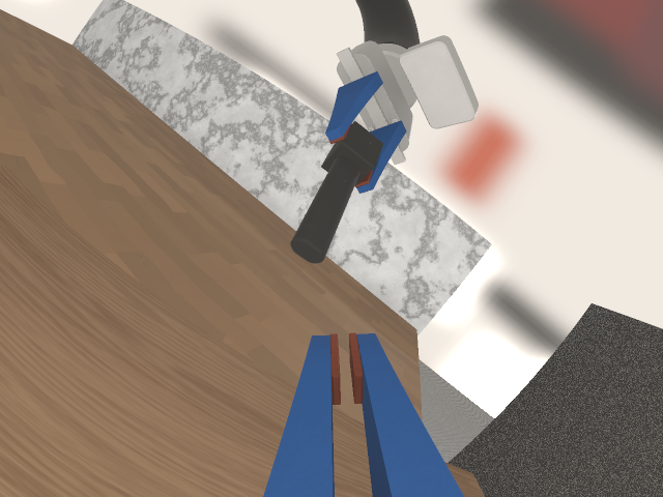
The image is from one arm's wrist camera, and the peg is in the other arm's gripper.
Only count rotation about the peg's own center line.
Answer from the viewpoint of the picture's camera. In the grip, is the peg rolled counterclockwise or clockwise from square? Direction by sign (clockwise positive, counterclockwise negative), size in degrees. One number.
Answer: -25

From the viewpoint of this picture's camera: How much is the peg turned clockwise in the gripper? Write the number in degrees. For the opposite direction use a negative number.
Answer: -25

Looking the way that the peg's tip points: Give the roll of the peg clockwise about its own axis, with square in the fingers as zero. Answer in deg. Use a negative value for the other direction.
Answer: +25

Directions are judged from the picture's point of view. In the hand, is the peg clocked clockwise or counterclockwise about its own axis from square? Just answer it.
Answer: counterclockwise
